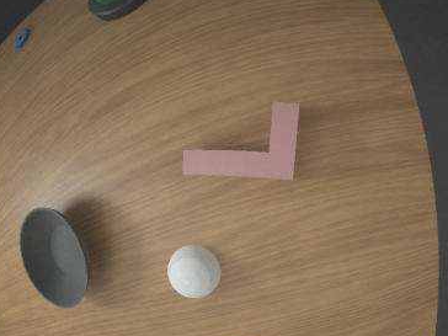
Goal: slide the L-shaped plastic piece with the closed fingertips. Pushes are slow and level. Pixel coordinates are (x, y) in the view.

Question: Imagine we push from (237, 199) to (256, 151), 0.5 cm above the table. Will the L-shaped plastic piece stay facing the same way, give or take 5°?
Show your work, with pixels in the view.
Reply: In the view, it goes mostly up.
The center of mass is at (253, 152).
The push's line passes through the center of mass.
Pushing up, through the center of mass, slides it with almost no turn.
Answer: Yes.
